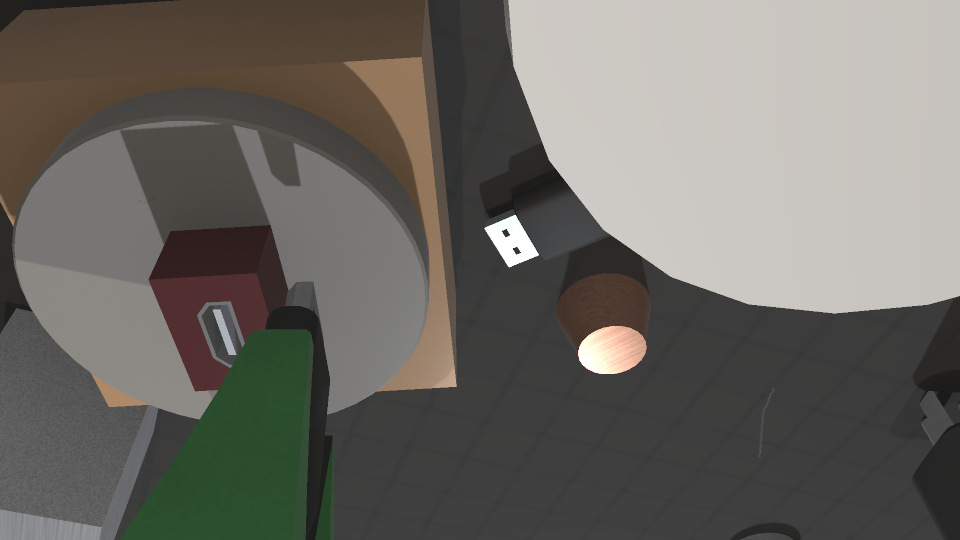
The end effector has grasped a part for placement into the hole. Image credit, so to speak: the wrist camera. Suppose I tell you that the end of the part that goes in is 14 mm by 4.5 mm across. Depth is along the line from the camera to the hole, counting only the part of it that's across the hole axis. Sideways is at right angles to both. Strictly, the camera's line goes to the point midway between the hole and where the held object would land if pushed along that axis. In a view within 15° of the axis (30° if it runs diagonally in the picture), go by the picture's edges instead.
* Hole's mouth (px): (223, 336)
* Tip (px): (305, 311)
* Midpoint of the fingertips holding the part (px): (297, 392)
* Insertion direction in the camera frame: [-0.03, -0.63, 0.77]
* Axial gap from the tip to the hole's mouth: 2 mm
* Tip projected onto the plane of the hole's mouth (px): (306, 305)
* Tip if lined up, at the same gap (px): (221, 342)

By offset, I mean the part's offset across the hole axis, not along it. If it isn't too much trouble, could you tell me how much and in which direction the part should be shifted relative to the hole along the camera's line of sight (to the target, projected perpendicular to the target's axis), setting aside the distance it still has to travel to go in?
12 mm away from the camera
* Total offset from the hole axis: 17 mm
